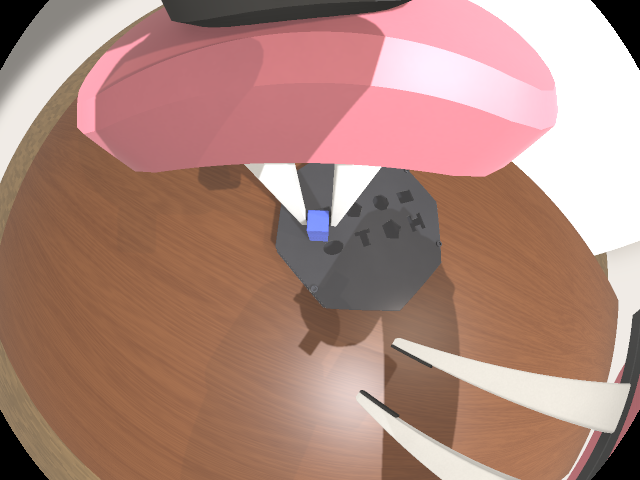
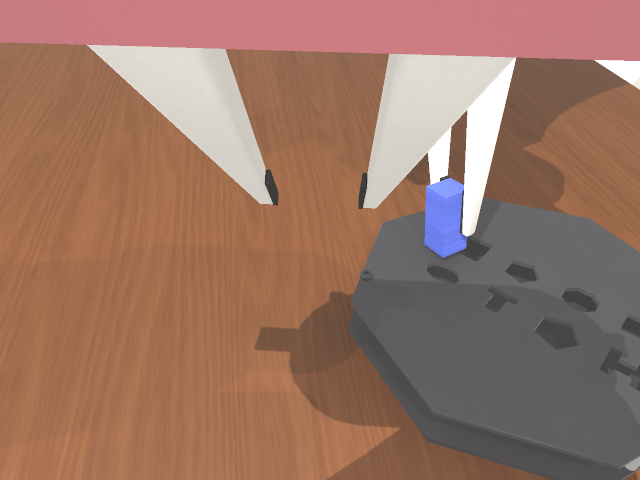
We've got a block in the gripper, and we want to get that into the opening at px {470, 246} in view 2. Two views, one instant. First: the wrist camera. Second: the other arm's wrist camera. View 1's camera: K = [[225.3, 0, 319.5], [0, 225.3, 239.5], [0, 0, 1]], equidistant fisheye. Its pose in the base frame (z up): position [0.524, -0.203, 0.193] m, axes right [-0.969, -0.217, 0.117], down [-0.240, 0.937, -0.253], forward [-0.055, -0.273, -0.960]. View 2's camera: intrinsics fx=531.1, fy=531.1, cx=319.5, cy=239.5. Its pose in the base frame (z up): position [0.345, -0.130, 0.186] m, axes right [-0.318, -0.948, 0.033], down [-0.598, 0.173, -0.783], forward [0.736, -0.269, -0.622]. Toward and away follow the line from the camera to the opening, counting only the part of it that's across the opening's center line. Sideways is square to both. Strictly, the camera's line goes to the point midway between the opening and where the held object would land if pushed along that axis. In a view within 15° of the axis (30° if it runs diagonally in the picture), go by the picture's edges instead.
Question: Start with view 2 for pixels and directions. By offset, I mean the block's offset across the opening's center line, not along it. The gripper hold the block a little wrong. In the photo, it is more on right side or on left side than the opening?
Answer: Left side
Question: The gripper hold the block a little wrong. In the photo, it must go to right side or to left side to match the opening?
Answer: Right side
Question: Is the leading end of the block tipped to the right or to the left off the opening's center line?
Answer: Right
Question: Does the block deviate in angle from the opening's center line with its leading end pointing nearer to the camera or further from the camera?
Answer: Nearer
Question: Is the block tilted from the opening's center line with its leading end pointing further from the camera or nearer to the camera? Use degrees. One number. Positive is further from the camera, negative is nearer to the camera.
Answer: -3
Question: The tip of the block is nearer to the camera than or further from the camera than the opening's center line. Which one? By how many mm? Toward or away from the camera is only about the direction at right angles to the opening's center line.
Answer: 8.8 mm nearer
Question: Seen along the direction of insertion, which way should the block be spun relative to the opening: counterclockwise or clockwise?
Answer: It should be spun counterclockwise.
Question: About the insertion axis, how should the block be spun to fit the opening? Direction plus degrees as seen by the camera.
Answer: CCW 21°
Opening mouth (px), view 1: [323, 217]
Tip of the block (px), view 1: [319, 232]
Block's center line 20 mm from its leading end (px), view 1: [318, 225]
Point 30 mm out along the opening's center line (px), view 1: [328, 202]
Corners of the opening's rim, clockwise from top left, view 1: [310, 210], [329, 205], [335, 223], [316, 229]
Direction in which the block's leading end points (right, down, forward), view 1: [0.02, 0.20, 0.98]
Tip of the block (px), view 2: [445, 246]
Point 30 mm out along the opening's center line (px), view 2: [483, 197]
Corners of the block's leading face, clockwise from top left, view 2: [424, 245], [447, 236], [466, 248], [443, 258]
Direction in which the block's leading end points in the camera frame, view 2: [0.08, 0.84, 0.54]
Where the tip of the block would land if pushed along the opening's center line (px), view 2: [444, 251]
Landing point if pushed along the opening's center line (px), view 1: [319, 233]
